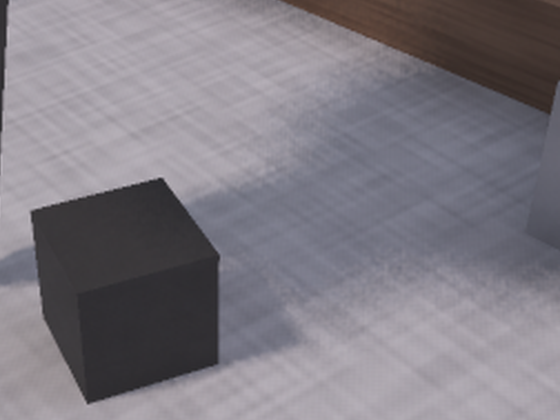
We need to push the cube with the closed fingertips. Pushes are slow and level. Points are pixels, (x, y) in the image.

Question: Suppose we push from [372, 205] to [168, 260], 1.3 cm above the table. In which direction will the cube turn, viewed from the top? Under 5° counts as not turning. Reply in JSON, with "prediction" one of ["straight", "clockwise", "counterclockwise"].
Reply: {"prediction": "straight"}
